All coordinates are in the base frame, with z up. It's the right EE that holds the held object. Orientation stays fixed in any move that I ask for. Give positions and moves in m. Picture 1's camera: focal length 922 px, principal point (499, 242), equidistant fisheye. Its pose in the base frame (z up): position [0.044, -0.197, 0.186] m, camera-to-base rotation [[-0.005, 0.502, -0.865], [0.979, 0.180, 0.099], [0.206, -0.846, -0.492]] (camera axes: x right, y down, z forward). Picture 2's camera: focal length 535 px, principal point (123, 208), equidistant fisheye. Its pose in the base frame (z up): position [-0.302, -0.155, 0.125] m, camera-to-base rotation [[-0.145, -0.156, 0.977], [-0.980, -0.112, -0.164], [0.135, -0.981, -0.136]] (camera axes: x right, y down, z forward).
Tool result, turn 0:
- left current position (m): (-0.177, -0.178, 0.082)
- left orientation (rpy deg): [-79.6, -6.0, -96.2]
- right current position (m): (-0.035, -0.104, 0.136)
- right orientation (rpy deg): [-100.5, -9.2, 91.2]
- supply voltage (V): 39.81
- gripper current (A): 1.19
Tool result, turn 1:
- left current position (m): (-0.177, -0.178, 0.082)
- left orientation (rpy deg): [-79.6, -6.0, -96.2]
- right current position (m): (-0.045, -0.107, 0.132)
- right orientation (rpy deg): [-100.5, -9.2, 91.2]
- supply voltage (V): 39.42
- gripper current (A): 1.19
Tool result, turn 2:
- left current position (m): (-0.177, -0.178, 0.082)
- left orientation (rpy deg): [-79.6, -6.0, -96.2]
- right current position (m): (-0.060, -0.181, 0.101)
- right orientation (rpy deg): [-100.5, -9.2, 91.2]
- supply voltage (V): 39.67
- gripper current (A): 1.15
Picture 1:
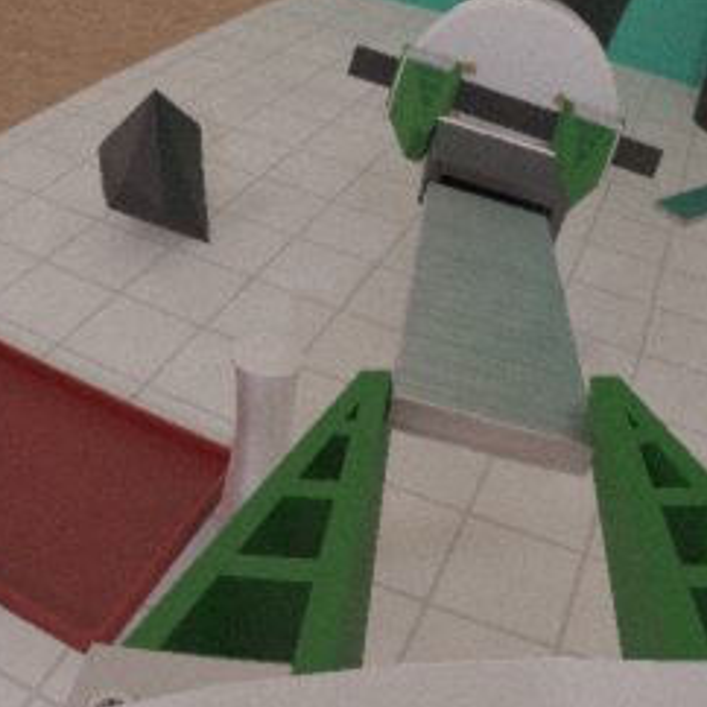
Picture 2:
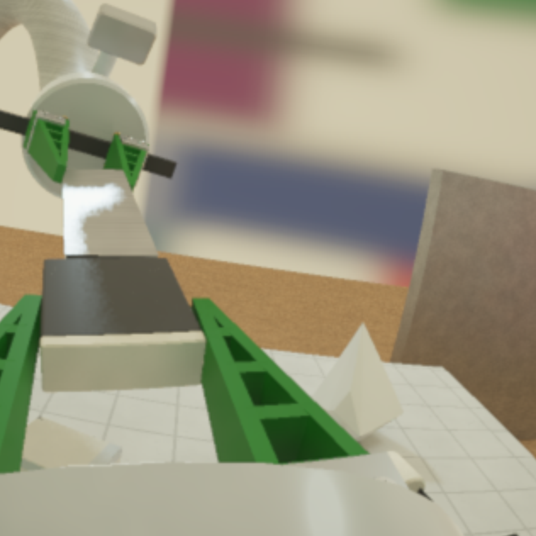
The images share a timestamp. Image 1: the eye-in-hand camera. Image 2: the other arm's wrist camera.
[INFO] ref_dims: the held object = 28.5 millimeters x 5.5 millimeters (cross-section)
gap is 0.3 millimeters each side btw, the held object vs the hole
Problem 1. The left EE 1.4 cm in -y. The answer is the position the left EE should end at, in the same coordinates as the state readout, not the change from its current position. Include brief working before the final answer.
Now at (-0.177, -0.178, 0.082)
Move by (0.000, -0.014, 0.000)
x: -0.177 + 0.000 = -0.177
y: -0.178 - 0.014 = -0.192
z: 0.082 + 0.000 = 0.082
So: (-0.177, -0.192, 0.082)

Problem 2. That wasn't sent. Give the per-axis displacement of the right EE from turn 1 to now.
(-0.015, -0.074, -0.031)
